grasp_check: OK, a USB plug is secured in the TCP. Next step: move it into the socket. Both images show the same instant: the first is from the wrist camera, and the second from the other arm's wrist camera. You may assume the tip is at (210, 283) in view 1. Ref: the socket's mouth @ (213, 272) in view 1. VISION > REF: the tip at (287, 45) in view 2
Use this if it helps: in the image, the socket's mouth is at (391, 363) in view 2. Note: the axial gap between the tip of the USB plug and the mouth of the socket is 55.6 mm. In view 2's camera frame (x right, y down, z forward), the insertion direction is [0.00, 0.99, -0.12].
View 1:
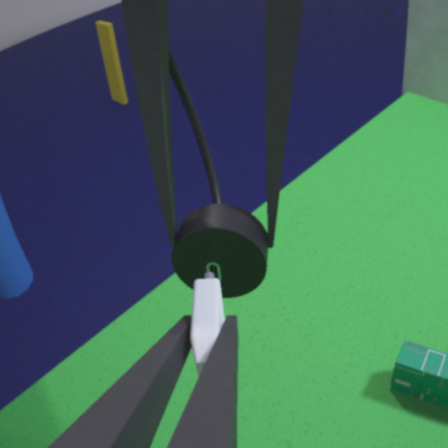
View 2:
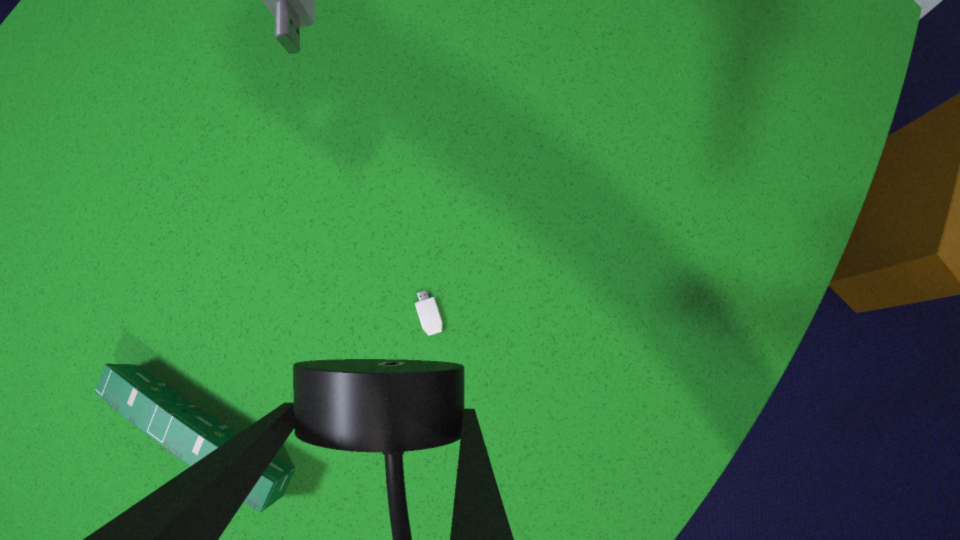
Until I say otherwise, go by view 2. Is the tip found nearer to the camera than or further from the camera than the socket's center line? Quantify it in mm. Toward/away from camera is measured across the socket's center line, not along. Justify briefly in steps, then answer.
View 2: tip at (287, 45), socket at (391, 363)
View 1: tip at (210, 283), socket at (213, 272)
Let g be the gap along the axis, d the offset away from view 2's camera, and s the offset to the right in view 2
s ≈ -24.1 mm
In view 2 it looks 52.0 mm out along the axis: 1.0 g + 0.07 d + 0.01 s = 52.0
In view 1 it looks 3.1 mm out along the axis: 0.7 g + 0.62 d + 0.34 s = 3.1
Solving: g = 55.3 mm, d = -44.3 mm
Answer: 44.3 mm nearer

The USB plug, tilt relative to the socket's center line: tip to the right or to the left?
right

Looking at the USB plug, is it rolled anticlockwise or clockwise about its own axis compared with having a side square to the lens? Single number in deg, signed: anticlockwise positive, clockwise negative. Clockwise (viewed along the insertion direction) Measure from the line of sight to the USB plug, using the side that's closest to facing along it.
-19

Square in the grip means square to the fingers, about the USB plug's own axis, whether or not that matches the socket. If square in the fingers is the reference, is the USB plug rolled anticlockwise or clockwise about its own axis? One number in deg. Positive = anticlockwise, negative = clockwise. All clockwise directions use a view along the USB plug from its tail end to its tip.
-2
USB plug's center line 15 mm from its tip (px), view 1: (209, 322)
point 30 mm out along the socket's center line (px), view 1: (203, 327)
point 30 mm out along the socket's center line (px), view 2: (393, 239)
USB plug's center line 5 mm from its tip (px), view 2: (287, 20)
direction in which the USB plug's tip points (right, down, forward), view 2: [0.12, 0.99, -0.01]
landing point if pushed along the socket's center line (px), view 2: (263, 383)
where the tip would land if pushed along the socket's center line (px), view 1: (232, 172)
